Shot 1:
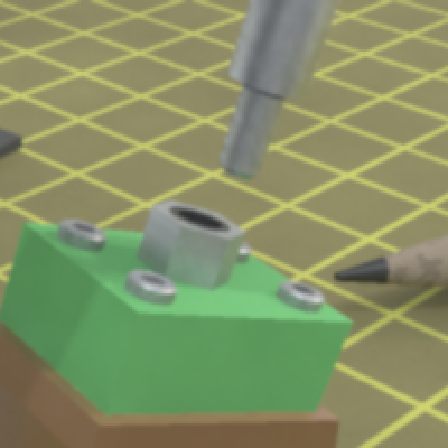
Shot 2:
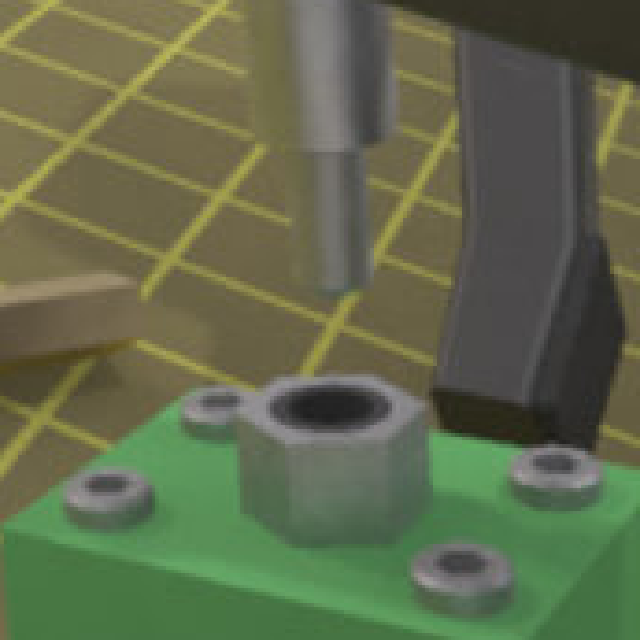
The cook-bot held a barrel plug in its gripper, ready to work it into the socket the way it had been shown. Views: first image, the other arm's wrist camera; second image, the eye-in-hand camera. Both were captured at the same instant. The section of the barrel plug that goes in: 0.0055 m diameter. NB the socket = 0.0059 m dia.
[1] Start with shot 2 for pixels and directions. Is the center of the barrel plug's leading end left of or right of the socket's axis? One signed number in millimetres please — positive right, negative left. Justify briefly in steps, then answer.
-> Leading end at (334, 287), socket at (329, 407)
Gap along the axis ≈ 7.3 mm
Pushed straight in, it lands at (341, 390)
Its miss has a component of 13.0 px right
Scale that way ≈ 14.84 px/mm
Offset = 13.0 / 14.84 = 0.9 mm
Answer: 0.9
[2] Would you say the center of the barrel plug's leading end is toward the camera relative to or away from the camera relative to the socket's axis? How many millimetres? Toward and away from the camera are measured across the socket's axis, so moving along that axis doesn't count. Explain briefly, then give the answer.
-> Shot 2: leading end at (334, 287), socket at (329, 407)
Shot 1: leading end at (236, 173), socket at (199, 219)
Let g be the gap along the axis, d the offset away from shot 2's camera, and s the offset to the right in shot 2
s ≈ 0.9 mm
In shot 2 it looks 7.9 mm out along the axis: 0.92 g + 0.38 d = 7.9
In shot 1 it looks 2.6 mm across the axis (right is positive): 0.94 d - 0.34 s = 2.6
Solving: g = 7.3 mm, d = 3.1 mm
Answer: away, 3.1 mm
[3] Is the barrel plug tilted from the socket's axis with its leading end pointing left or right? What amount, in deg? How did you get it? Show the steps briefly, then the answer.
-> Leading end at (334, 287)
10 mm back along its center line: (324, 145)
If it were straight, that would be at (324, 145)
The difference has a component of 0.3 px right
At about 14.85 px/mm, that's 0.3 / 14.85 = 0.0 mm
Its tail end leans asin(0.0 / 10) = 0° that way
Answer: 0 degrees
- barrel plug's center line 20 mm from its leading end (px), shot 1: (292, 8)
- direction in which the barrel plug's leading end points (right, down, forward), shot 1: [-0.27, 0.84, 0.47]
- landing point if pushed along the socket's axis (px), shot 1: (217, 229)
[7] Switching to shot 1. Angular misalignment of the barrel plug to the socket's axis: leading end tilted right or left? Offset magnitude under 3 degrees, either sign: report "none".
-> none
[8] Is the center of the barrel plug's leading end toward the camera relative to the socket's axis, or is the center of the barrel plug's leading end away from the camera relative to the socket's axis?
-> toward
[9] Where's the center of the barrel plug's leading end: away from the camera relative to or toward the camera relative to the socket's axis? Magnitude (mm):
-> toward, 1.8 mm
